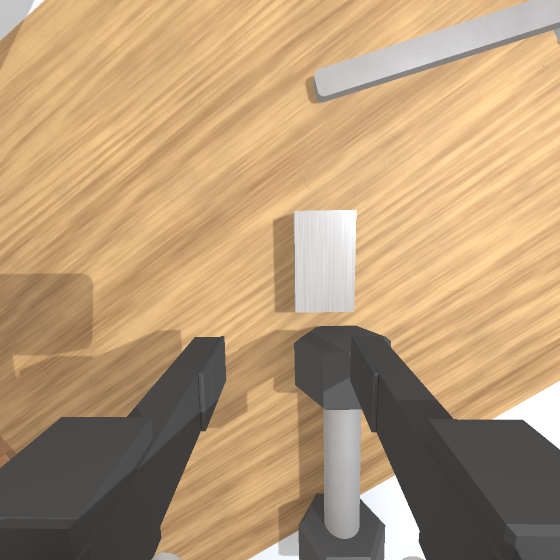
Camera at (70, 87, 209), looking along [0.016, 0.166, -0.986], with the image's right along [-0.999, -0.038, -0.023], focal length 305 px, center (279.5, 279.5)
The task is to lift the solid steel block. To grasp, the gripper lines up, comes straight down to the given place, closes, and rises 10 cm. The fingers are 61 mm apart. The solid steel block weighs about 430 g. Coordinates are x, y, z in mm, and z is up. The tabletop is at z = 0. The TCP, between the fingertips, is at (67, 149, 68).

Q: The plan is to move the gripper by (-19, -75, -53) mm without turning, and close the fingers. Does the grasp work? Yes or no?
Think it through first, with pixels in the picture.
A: Open fingertips: (274, 210) and (373, 209)
Their height above the table: 15 mm
Way in: clear.
The fingers overlap it by 9 mm from their tips.
Width at the pads: 36 mm
Once gripped, the pads press on it head-on.
Weight: about 430 g
Center of mass: (322, 260), 28 mm horizontally from the middle of where it's gripped
The pads can hold that.
Answer: Yes
